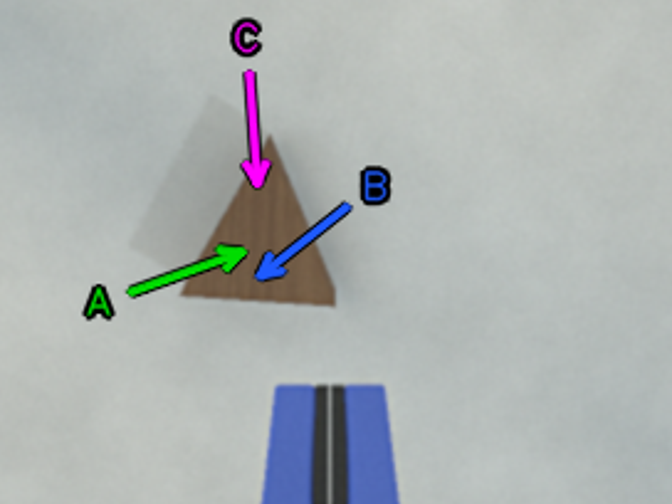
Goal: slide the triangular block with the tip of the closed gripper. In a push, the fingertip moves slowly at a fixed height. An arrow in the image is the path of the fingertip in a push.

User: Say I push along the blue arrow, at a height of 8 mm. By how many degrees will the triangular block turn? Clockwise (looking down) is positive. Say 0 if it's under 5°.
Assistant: 21
